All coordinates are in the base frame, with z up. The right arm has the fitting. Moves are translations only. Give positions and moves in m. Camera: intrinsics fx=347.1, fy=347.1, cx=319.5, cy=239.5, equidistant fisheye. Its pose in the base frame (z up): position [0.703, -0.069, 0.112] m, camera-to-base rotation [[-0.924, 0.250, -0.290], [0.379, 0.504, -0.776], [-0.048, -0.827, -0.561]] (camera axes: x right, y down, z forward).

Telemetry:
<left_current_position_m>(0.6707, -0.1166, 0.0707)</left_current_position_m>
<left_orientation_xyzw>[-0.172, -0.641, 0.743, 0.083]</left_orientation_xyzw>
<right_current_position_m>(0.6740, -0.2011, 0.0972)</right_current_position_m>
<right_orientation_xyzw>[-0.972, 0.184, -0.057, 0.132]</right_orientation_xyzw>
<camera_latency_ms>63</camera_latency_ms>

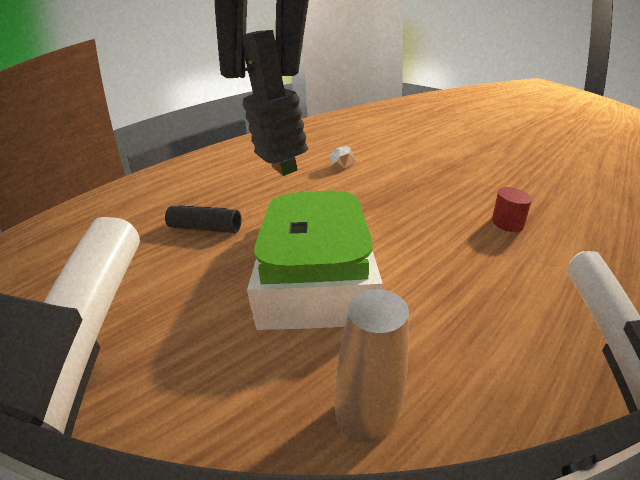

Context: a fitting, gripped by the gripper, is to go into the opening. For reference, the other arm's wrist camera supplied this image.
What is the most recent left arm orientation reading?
[-0.172, -0.641, 0.743, 0.083]
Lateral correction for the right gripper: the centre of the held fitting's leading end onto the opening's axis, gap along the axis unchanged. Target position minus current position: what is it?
(-0.0044, -0.0016, -0.0004)
